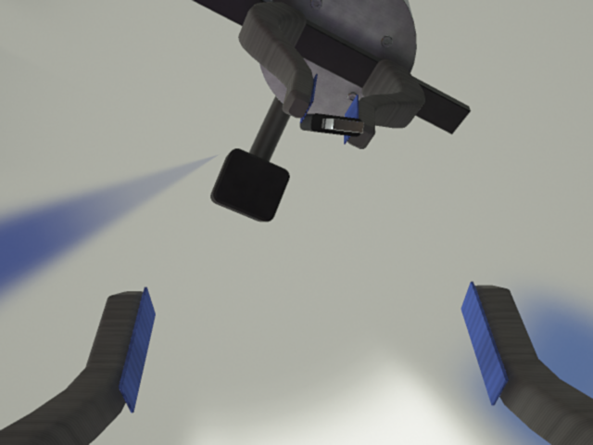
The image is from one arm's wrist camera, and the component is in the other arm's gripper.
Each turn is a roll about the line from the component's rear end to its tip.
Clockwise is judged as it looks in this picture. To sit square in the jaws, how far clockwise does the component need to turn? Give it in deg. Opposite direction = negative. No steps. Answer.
18

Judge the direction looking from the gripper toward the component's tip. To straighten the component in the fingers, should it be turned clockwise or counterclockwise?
Counterclockwise

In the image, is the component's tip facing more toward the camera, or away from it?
Toward

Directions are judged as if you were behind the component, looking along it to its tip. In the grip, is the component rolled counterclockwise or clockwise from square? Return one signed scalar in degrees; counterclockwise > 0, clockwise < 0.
-18

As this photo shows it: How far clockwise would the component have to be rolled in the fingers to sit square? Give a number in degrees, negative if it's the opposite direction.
18
